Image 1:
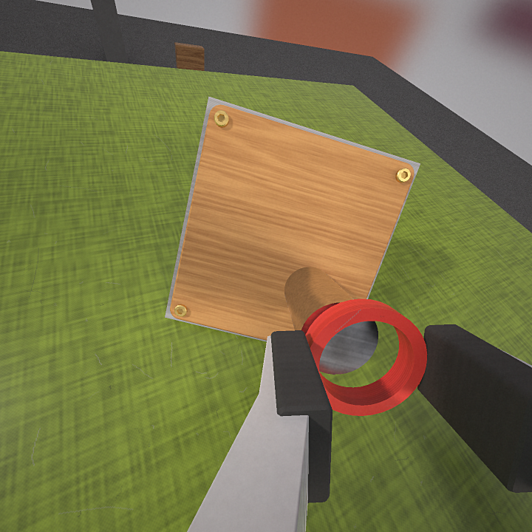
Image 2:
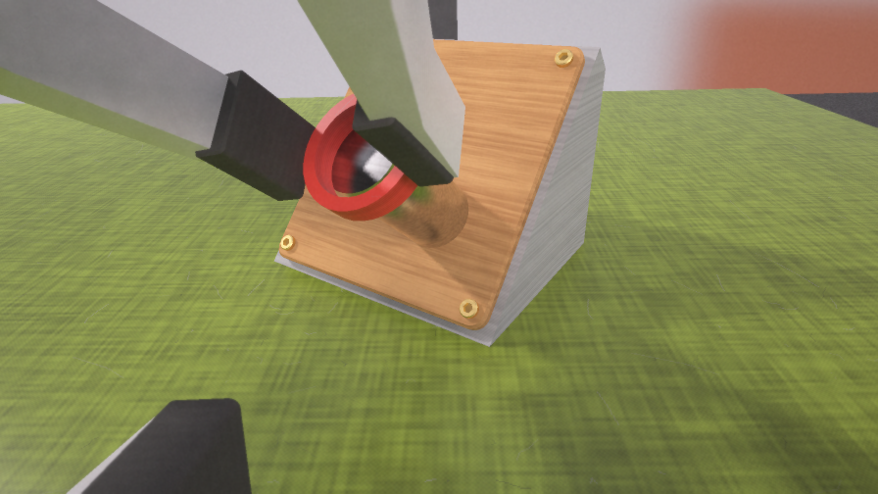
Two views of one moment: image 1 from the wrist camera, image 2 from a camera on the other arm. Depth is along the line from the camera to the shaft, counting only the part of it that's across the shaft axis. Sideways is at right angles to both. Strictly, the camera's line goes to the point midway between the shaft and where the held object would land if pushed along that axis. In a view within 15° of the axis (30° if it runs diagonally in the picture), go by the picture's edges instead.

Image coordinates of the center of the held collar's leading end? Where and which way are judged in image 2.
(373, 160)
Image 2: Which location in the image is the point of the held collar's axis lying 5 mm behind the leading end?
(361, 151)
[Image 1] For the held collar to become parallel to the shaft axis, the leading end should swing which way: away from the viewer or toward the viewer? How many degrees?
0 degrees
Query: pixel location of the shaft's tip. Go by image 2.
(359, 151)
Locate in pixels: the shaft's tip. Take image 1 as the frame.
(338, 339)
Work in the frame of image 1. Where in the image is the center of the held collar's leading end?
(356, 350)
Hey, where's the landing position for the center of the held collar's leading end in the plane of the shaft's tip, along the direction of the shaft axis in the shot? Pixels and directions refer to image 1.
(355, 349)
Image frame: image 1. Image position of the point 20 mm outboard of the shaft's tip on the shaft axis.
(372, 393)
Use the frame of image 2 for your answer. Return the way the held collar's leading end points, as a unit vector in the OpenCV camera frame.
[0.43, 0.30, 0.85]
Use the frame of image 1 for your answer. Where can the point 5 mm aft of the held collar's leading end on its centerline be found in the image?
(363, 361)
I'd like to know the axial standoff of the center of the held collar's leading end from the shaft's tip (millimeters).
0.3 mm
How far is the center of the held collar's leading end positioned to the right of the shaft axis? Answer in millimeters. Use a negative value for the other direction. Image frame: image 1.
2.4
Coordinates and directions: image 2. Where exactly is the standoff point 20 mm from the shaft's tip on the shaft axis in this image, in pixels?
(305, 107)
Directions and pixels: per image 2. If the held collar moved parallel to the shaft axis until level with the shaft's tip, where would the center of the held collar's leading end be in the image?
(374, 161)
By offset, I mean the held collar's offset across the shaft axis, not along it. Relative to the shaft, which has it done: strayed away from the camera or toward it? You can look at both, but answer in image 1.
away
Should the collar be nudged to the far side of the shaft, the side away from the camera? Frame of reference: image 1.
No
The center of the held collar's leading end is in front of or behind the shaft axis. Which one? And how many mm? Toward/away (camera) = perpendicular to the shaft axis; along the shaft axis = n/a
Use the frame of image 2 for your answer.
in front, 5.9 mm
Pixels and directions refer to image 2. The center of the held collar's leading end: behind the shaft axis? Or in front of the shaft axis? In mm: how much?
in front, 5.9 mm
